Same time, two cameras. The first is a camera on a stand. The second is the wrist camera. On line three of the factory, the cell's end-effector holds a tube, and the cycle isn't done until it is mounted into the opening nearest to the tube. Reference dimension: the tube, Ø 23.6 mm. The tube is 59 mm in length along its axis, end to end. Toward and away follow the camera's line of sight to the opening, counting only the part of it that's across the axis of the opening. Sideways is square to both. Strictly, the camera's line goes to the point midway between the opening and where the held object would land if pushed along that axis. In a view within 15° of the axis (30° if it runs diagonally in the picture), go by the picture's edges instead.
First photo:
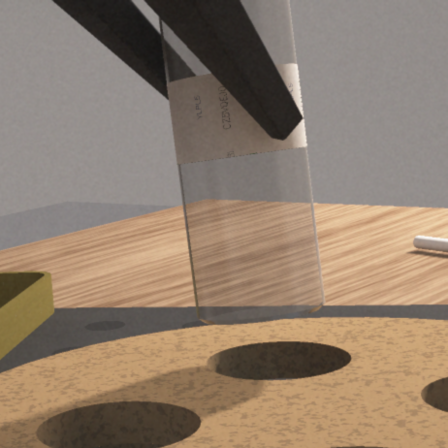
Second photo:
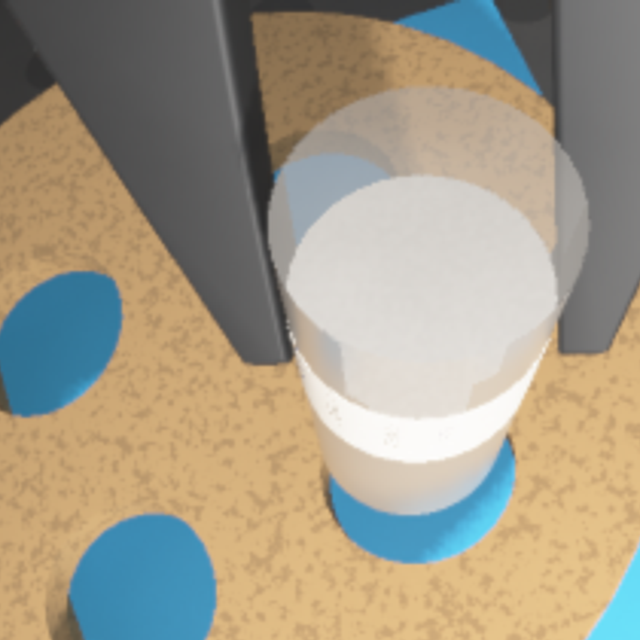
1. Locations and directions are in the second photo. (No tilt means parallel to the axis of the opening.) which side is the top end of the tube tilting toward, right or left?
right
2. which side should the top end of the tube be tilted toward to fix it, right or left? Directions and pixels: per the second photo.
left
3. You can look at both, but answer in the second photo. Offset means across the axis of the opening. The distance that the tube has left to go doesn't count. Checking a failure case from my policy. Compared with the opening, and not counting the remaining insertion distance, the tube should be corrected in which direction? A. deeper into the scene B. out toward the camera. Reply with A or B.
B
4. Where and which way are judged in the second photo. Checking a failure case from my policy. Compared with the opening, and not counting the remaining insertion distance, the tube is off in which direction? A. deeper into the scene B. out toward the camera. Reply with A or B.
A
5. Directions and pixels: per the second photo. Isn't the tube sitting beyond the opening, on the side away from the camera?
Yes
